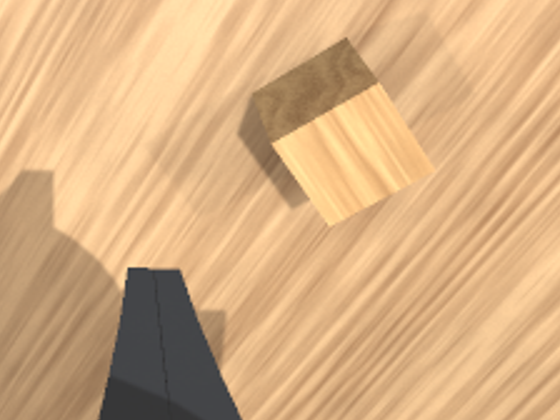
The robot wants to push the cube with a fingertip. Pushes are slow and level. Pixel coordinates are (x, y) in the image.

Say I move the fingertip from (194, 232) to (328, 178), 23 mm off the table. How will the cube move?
It slides, and turns counterclockwise by about 15° (seen from above).
